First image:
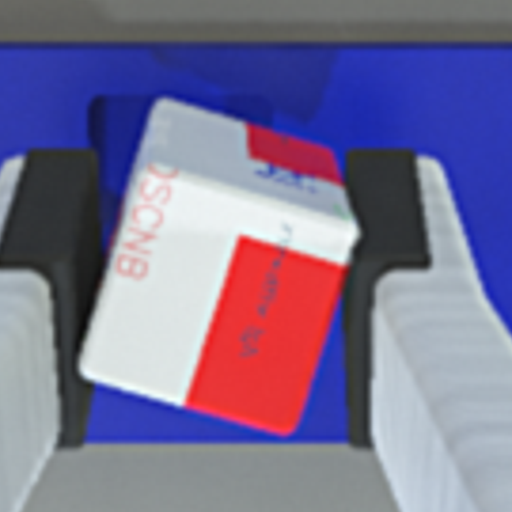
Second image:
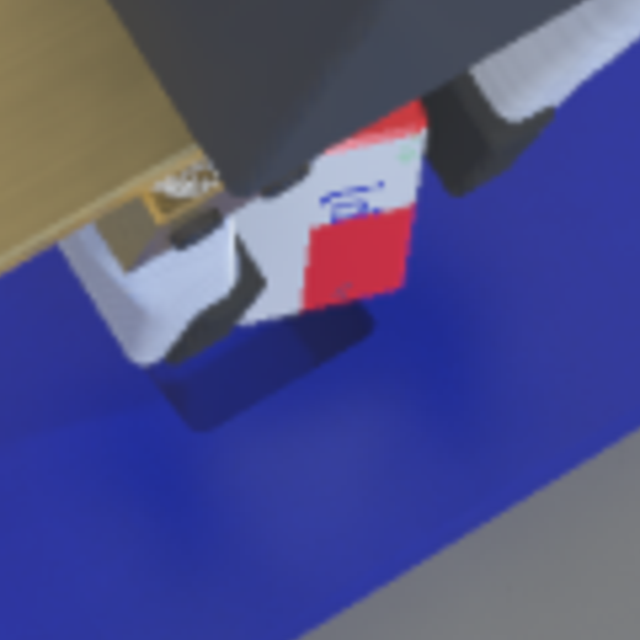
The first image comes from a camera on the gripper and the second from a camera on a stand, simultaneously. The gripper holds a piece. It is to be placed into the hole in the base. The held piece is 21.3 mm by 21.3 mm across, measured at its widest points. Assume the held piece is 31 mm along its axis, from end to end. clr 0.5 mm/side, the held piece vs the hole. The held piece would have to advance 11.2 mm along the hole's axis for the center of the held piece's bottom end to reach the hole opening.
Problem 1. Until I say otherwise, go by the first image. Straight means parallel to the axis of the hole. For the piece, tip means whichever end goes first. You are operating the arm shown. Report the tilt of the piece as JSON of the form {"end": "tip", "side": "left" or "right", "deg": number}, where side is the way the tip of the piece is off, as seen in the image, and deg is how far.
{"end": "tip", "side": "left", "deg": 3}
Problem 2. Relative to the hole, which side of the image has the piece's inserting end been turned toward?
Left
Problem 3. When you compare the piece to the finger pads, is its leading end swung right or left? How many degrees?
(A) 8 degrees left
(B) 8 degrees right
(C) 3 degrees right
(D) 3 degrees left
D
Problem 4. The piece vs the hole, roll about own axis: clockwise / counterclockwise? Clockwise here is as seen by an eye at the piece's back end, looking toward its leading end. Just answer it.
clockwise
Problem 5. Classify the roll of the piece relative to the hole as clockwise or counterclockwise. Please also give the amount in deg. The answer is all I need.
clockwise, 18 degrees
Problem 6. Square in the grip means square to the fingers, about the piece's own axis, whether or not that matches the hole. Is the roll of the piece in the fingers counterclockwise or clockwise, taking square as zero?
clockwise
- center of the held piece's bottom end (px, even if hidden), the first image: (218, 210)
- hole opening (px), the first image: (181, 185)
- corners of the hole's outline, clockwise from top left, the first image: (87, 94), (273, 94), (273, 274), (89, 274)
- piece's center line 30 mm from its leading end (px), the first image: (219, 299)
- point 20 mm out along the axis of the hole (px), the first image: (167, 232)
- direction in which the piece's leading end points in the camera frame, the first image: [-0.05, -0.09, 0.99]
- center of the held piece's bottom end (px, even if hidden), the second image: (272, 223)
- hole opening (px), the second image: (227, 301)
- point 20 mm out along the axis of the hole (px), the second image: (229, 204)
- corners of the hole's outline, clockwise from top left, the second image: (73, 274), (258, 166), (382, 328), (196, 439)
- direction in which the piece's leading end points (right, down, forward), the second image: [-0.08, 0.53, 0.84]
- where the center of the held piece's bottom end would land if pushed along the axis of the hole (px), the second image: (270, 276)
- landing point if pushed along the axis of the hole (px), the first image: (223, 185)
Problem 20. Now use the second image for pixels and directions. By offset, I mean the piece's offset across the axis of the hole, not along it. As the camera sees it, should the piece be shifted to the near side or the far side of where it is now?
the near side
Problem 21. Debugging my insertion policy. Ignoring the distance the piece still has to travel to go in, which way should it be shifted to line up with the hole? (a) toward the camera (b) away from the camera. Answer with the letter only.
a
